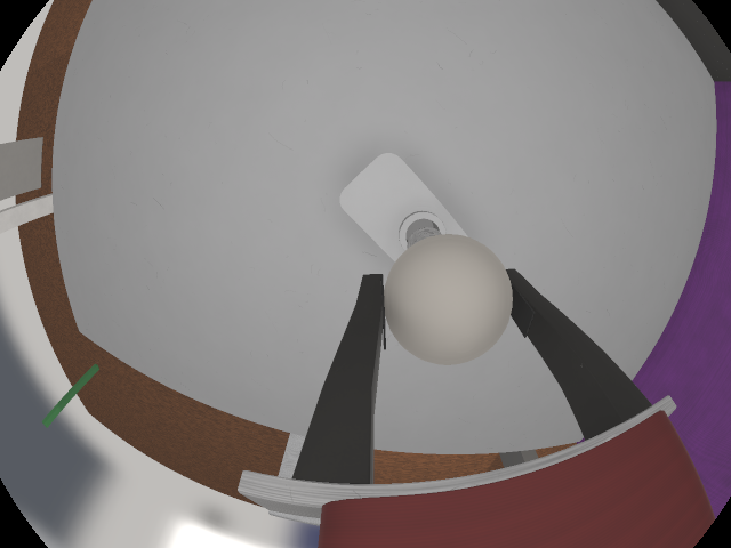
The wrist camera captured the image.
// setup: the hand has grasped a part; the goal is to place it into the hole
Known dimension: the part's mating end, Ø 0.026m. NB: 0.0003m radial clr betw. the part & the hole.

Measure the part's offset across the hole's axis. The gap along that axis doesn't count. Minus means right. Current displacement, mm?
3.1 mm
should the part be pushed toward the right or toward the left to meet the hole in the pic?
toward the right
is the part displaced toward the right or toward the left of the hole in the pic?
toward the left
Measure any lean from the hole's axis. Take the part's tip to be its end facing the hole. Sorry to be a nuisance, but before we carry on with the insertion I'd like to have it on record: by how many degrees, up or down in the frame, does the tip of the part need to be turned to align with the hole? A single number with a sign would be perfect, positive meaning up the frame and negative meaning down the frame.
-8°
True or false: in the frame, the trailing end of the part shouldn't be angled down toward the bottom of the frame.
True
